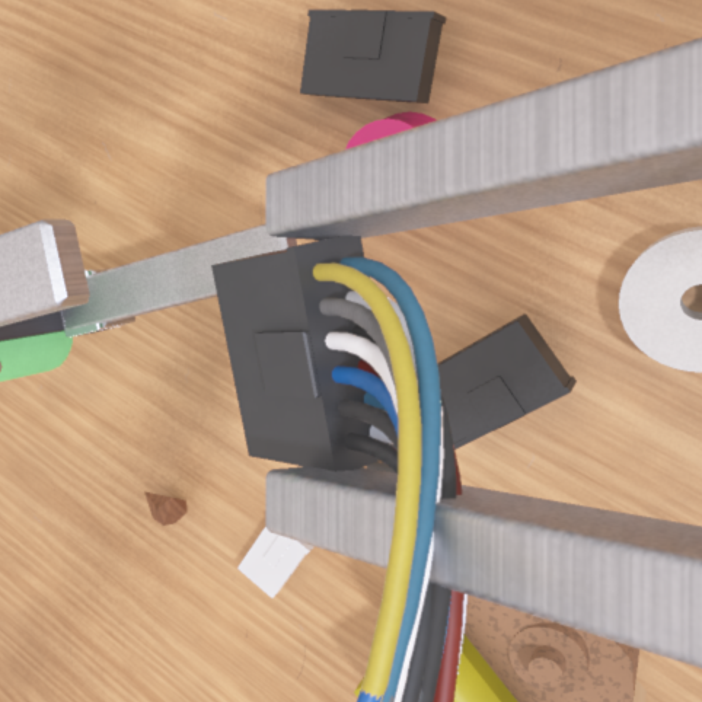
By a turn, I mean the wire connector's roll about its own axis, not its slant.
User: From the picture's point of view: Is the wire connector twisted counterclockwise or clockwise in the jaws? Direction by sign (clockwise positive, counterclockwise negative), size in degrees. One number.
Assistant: -13
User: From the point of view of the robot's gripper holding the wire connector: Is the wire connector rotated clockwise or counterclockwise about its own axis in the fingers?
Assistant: counterclockwise
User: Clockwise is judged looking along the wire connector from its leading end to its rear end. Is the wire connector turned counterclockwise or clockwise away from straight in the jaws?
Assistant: clockwise
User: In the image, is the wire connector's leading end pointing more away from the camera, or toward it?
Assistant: away
